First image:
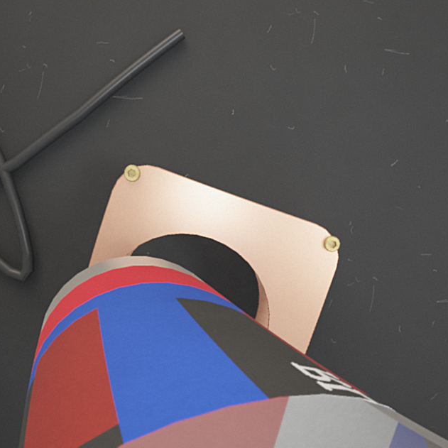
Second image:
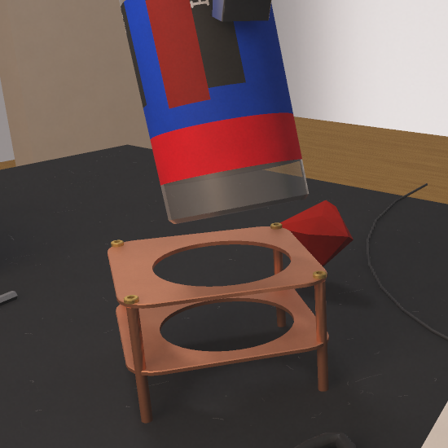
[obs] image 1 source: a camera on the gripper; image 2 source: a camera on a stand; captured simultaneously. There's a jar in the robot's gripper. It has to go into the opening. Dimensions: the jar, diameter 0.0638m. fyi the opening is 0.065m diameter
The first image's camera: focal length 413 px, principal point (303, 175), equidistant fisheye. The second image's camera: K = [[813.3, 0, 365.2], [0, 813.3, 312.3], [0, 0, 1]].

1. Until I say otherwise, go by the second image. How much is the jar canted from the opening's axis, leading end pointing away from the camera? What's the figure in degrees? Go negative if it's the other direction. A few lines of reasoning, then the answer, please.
If it were straight, the jar would be seen about 74° from end-on
It's seen about 90° from end-on
Its tail end leans 90 - 74 = 16° farther from the camera, so its leading end points closer to the camera
Final answer: -16

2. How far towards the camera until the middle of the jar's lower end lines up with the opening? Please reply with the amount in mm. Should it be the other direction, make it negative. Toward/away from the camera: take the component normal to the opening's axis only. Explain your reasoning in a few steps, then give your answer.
The second image: leading end at (240, 211), opening at (222, 261)
The first image: leading end at (138, 351), opening at (185, 317)
Let g be the gap along the axis, d the offset away from the second image's camera, and s the offset to the right in the second image
s ≈ 9.9 mm
In the second image it looks 22.1 mm out along the axis: 0.95 g + 0.33 d = 22.1
In the first image it looks -13.5 mm across the axis (right is positive): 0.95 d - 0.3 s = -13.5
Solving: g = 27.1 mm, d = -11.1 mm
Final answer: -11.1
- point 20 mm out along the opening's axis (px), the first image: (182, 334)
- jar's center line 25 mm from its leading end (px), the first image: (151, 385)
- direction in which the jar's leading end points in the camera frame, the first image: [-0.50, 0.02, 0.87]
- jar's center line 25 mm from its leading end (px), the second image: (228, 155)
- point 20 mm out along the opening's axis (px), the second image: (219, 221)
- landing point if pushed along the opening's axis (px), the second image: (244, 268)
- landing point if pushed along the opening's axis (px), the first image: (149, 324)

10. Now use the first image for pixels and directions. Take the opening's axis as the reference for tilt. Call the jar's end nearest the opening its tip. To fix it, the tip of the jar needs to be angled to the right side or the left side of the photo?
It needs to be angled to the right side.
